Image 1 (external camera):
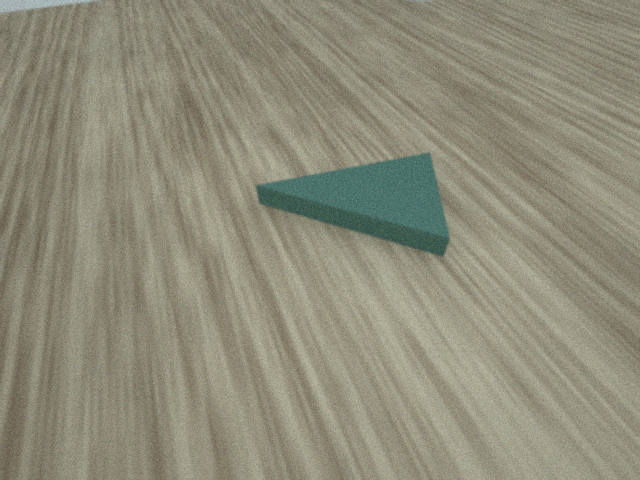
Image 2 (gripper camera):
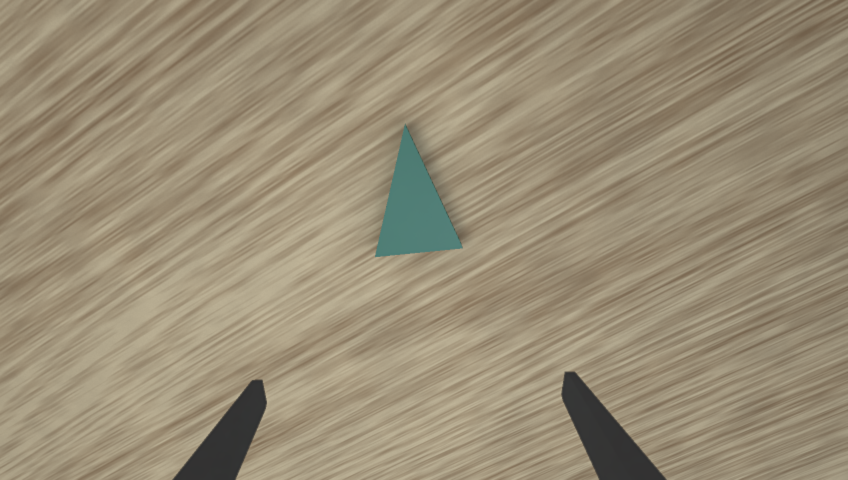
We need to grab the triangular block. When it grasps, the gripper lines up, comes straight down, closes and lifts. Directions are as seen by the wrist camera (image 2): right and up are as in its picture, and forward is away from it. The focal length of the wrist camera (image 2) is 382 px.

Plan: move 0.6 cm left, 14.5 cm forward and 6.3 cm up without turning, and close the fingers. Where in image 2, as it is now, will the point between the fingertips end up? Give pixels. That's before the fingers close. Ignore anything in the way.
[412, 214]

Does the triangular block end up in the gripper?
No.

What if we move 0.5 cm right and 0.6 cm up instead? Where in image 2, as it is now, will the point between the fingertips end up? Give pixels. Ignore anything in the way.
[432, 366]

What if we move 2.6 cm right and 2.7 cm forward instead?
[486, 359]

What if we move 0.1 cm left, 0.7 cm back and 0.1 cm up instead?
[413, 391]

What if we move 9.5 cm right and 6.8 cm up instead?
[726, 165]
